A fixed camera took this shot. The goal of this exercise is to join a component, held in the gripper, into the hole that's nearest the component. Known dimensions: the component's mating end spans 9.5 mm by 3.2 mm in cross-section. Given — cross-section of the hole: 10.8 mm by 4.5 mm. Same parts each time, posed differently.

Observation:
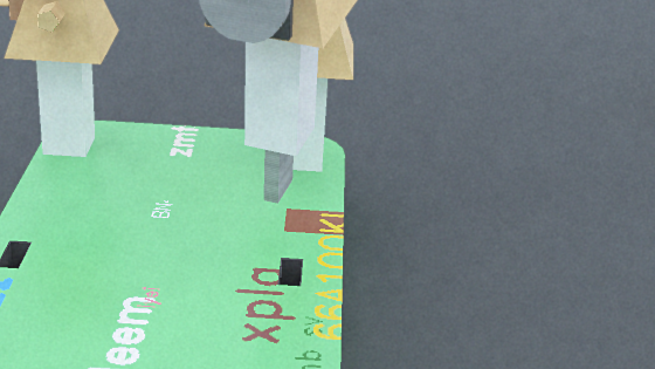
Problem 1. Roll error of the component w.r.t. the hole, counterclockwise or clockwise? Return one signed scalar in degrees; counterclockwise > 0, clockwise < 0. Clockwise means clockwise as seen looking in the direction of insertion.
-16
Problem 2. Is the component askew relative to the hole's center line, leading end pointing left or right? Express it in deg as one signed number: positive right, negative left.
0

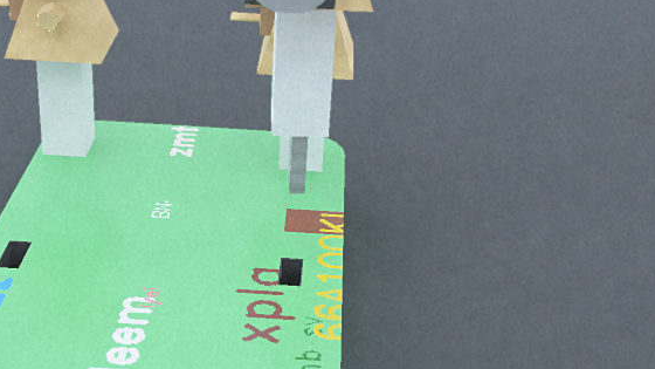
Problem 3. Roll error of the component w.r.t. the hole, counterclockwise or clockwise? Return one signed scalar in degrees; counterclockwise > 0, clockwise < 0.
5
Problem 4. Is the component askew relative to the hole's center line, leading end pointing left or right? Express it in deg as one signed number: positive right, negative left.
0
